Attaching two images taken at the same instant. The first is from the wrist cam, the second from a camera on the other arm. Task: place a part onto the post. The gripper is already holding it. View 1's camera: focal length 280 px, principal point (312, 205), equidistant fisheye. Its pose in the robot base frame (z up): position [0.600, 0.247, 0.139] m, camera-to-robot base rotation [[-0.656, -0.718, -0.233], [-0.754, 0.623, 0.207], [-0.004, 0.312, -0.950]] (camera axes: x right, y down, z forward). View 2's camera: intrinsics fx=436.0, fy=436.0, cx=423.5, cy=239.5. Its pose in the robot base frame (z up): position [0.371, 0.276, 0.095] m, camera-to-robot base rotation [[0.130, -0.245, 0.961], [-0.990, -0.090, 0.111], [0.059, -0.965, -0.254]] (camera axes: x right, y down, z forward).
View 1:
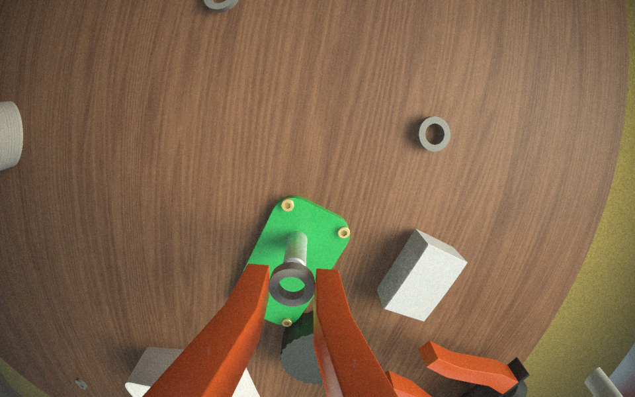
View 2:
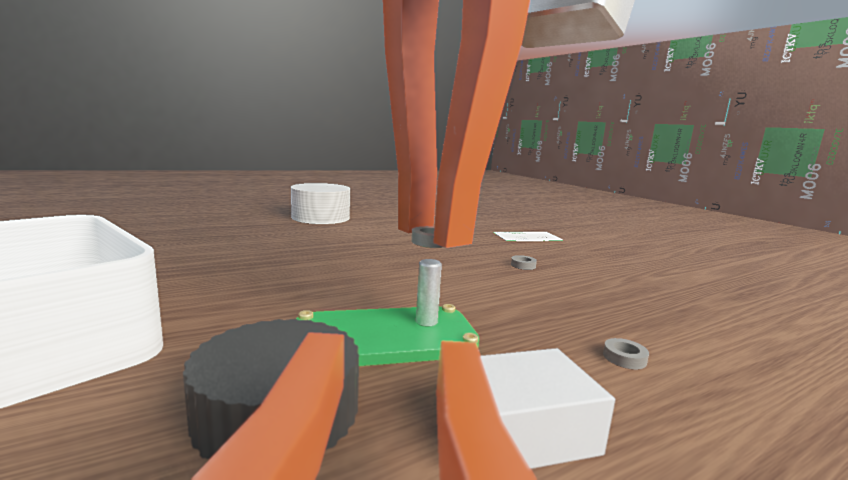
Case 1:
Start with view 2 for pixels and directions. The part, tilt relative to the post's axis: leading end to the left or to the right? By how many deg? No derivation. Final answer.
0°
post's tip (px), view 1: (293, 268)
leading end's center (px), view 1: (292, 280)
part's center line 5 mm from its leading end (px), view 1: (291, 287)
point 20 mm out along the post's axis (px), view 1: (290, 296)
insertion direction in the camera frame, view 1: [0.00, -0.31, 0.95]
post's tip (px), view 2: (430, 261)
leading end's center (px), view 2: (431, 242)
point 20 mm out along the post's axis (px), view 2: (433, 218)
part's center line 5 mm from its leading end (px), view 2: (432, 231)
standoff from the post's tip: 9.1 mm
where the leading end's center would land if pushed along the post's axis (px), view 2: (430, 262)
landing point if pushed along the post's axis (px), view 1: (293, 269)
